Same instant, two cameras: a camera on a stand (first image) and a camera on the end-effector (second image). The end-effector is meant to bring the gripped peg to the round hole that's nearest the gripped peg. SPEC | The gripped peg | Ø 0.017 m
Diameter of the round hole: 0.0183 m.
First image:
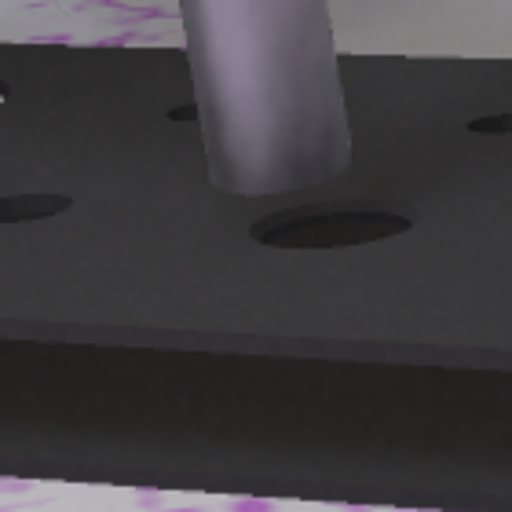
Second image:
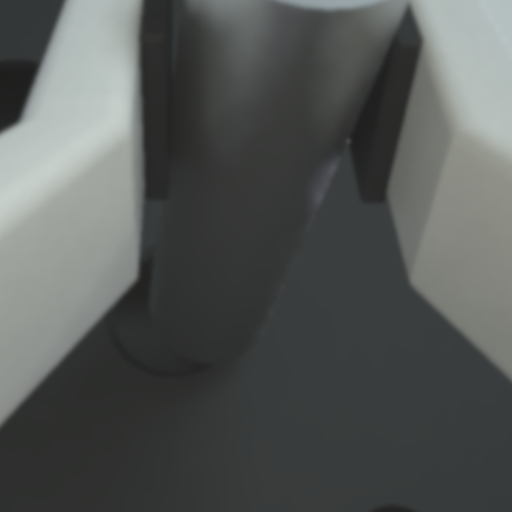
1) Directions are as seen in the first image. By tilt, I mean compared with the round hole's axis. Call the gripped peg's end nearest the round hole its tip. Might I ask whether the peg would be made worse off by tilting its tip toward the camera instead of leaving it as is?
No
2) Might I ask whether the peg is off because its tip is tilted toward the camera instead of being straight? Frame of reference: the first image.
No
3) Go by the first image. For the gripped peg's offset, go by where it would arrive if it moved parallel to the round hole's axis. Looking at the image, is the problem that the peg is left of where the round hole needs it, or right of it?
It's left of it.
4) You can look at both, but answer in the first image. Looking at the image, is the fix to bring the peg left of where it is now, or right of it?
The fix is to bring it right.
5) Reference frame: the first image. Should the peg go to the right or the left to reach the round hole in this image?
The right
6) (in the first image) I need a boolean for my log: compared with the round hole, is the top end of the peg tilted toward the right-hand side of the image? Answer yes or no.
no
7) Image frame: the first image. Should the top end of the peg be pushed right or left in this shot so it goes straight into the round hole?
Right.
